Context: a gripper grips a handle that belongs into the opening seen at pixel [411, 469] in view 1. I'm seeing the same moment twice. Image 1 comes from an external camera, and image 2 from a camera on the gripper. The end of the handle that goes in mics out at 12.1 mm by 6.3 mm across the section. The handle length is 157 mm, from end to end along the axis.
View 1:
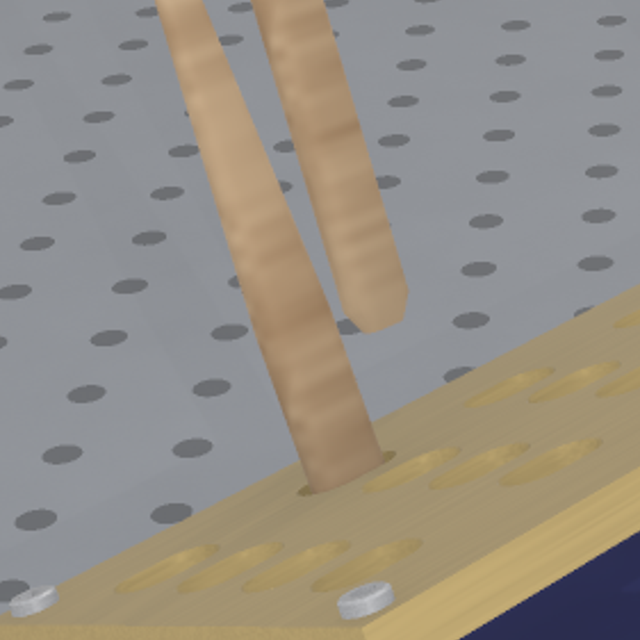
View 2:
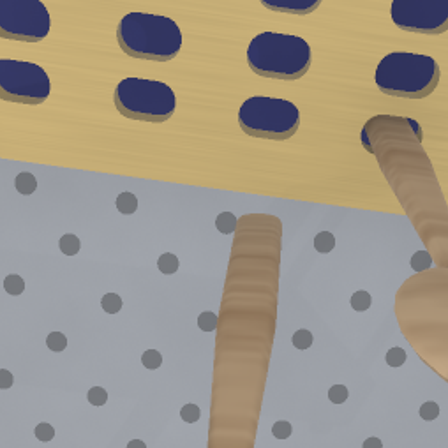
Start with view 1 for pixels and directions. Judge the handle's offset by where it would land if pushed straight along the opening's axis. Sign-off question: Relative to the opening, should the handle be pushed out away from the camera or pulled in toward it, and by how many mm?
In toward the camera, 48.8 mm
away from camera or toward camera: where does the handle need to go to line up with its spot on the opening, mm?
toward camera, 48.8 mm
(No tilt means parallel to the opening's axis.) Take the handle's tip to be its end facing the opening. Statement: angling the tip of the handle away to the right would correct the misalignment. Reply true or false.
true
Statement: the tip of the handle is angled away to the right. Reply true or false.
false
